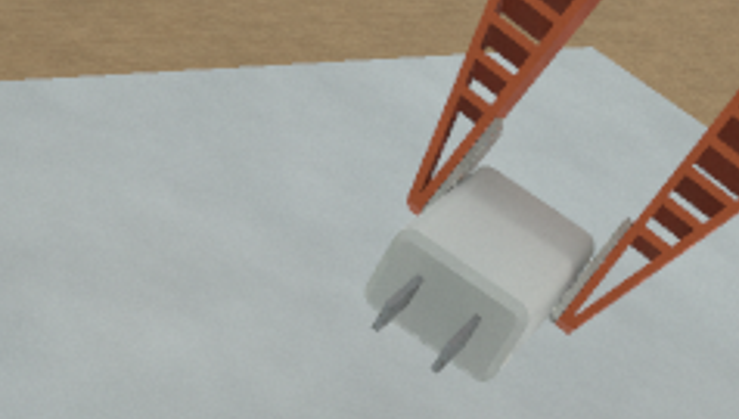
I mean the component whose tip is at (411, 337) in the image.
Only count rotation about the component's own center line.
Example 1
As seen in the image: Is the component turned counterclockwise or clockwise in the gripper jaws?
counterclockwise
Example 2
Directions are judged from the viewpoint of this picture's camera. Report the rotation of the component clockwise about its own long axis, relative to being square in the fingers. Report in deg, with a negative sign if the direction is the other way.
-5
